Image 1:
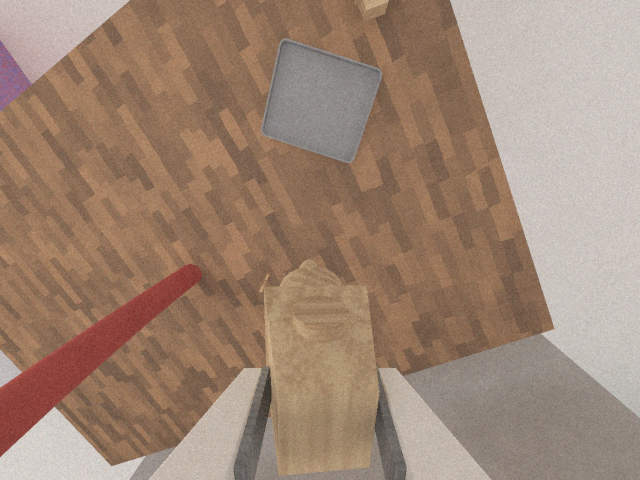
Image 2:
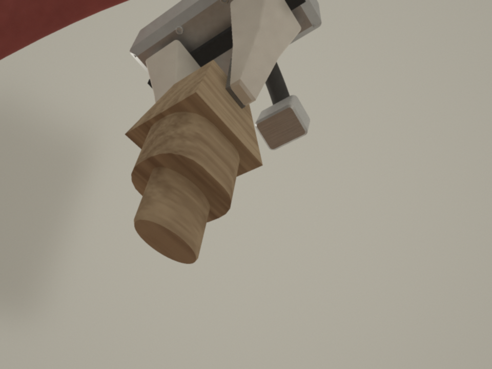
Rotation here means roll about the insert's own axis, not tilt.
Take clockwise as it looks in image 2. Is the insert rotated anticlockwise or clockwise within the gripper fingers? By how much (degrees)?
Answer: Anticlockwise, 2°
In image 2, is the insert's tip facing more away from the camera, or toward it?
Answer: Toward
